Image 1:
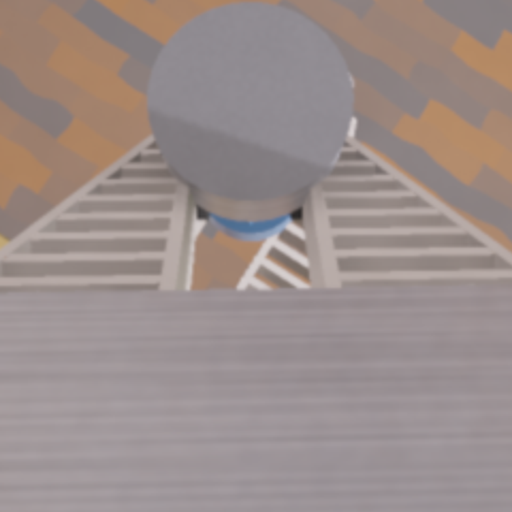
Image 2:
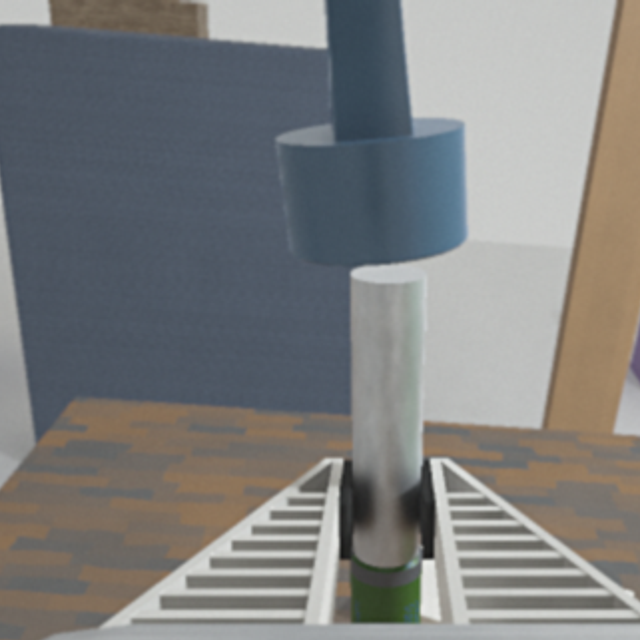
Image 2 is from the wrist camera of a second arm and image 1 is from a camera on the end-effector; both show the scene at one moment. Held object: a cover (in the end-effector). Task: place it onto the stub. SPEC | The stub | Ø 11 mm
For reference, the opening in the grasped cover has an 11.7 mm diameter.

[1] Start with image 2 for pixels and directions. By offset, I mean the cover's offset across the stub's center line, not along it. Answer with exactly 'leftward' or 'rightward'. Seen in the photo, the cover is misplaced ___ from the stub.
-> leftward

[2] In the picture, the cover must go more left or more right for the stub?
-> More right

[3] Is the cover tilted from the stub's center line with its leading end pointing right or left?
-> Right

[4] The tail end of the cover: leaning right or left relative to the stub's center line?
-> Left

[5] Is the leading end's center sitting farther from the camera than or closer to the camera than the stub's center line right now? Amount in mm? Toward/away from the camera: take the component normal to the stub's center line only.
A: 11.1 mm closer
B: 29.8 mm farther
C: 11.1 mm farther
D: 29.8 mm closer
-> D

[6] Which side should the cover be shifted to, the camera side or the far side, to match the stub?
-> The far side, 29.8 mm.

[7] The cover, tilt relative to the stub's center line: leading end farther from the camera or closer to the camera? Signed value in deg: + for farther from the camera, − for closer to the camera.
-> 1
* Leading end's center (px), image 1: (250, 191)
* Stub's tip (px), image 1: (327, 84)
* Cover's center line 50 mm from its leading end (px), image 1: (250, 126)
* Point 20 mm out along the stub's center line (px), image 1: (344, 56)
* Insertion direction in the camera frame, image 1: [-0.10, 0.19, 0.98]
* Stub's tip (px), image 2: (388, 273)
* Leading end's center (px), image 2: (378, 243)
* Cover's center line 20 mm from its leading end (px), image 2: (362, 31)
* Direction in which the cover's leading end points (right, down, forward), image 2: [0.07, 0.87, 0.50]
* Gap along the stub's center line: 10.5 mm
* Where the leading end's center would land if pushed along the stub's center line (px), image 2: (378, 338)
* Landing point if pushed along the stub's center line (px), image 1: (246, 199)

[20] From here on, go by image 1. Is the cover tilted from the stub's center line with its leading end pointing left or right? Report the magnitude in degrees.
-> Right, 5°

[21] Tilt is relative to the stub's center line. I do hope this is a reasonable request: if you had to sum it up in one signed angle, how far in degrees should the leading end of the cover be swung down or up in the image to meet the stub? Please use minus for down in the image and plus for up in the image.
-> +2°

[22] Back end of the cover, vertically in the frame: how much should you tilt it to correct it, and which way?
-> 2°, down
